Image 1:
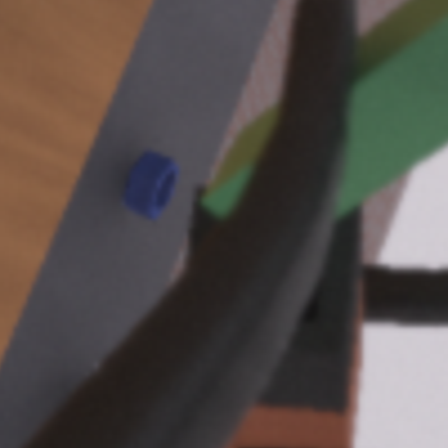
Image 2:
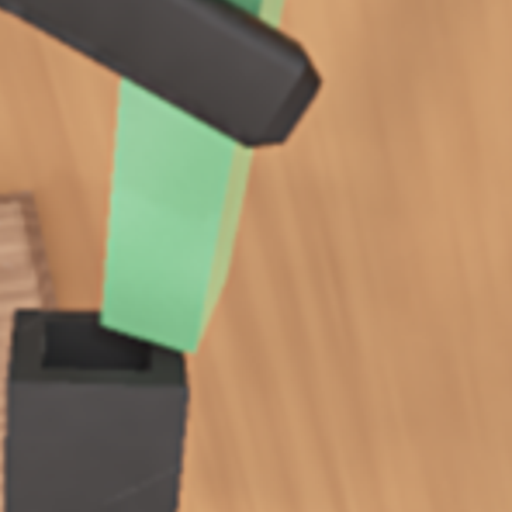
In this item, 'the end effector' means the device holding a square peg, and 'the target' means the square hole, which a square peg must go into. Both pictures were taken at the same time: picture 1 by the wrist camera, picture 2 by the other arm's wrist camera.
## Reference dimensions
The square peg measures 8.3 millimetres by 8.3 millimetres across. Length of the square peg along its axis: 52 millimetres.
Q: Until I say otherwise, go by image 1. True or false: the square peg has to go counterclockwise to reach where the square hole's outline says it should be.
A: True.
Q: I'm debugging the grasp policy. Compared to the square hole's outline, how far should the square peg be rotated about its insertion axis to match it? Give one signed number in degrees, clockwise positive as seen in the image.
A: -19°
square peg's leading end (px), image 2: [164, 302]
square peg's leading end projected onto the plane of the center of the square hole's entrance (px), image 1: [258, 210]
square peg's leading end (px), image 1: [257, 193]
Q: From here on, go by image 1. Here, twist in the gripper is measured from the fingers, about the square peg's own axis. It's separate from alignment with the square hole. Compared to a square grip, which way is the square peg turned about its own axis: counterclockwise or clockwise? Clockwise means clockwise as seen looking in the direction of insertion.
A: clockwise
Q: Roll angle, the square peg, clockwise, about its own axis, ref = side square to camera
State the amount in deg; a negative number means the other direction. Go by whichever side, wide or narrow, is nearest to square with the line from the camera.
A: -22
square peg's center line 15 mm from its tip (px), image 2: [181, 183]
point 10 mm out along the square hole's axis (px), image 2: [103, 233]
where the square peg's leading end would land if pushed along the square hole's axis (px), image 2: [160, 339]
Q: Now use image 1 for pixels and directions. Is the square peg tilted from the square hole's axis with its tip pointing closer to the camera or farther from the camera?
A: farther
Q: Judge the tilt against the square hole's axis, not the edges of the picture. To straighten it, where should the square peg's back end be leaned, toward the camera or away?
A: It should be leaned away from the camera.
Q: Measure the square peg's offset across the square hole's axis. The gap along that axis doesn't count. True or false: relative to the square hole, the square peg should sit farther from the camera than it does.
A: False
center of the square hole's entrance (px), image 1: [269, 269]
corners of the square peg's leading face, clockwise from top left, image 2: [134, 250], [226, 278], [194, 355], [101, 325]
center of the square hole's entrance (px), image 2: [97, 345]
